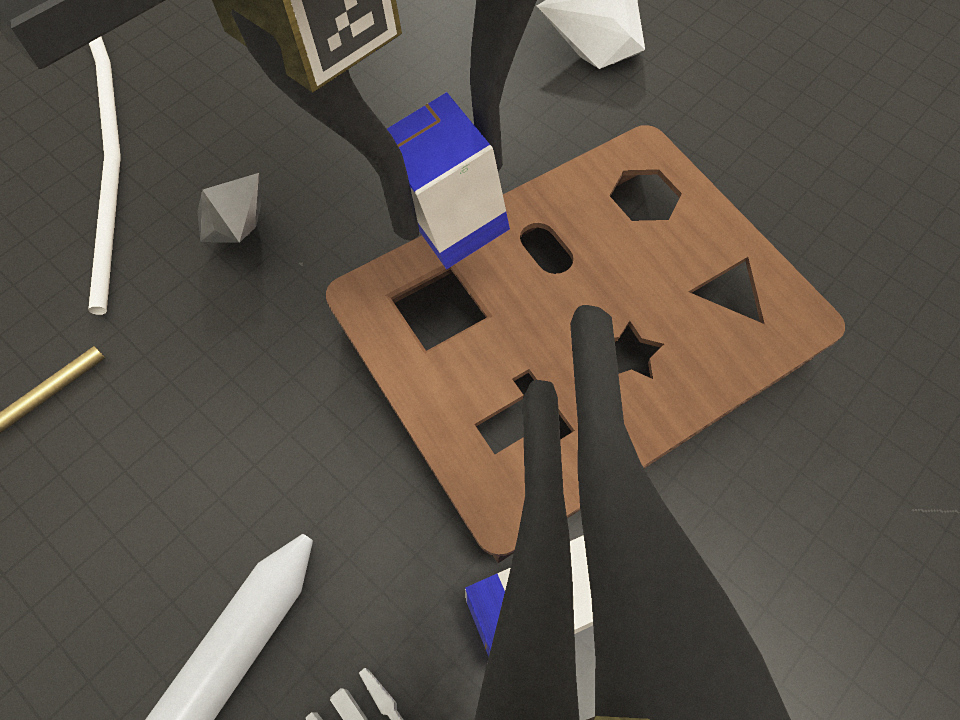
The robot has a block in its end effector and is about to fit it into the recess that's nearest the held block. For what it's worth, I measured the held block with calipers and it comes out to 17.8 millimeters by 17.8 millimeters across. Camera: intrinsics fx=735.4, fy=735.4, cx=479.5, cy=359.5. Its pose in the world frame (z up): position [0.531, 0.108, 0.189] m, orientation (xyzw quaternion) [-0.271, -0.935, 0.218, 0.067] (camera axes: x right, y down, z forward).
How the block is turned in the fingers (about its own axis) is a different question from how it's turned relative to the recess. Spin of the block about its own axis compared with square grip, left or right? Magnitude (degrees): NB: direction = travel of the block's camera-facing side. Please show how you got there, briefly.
Across its leading end, its midline runs from [427, 243] to [490, 204]
Square in the fingers, that would run from [432, 248] to [484, 198]
So it's rolled about 14° left
Final answer: 14° left

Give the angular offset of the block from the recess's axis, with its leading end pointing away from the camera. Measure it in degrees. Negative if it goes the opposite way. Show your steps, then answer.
If it were straight, the block would be seen about 37° from end-on
It's seen about 33° from end-on
Its back end leans 37 - 33 = 4° closer to the camera, so its leading end points farther from the camera
Final answer: 4

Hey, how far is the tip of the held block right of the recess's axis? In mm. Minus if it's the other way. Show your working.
Leading end at [458, 223], recess at [438, 305]
Gap along the axis ≈ 28.0 mm
Pushed straight in, it lands at [460, 286]
Its miss has a component of 23.2 px right
Scale that way ≈ 3.69 px/mm
Offset = 23.2 / 3.69 = 6.3 mm
Final answer: 6.3

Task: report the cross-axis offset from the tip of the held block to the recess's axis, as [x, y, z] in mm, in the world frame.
[8.3, 2.1, 0.0]

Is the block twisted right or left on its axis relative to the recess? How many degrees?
1° left

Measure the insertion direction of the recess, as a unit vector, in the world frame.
[0.00, 0.00, -1.00]

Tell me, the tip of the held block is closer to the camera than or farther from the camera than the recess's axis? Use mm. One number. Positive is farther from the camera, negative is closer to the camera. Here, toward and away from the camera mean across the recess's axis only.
5.8

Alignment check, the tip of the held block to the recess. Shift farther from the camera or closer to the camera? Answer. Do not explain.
closer

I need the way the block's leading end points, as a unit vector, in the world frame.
[-0.18, 0.01, -0.98]

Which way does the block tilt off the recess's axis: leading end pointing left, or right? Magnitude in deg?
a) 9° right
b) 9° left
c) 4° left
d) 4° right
a

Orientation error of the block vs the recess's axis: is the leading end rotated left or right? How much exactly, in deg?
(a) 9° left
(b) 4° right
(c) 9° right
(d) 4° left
c

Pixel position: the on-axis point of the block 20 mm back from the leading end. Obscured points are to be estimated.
[442, 174]

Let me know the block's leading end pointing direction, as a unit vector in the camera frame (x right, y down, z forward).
[0.15, 0.36, 0.92]

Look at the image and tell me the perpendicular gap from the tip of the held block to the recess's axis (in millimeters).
8.6
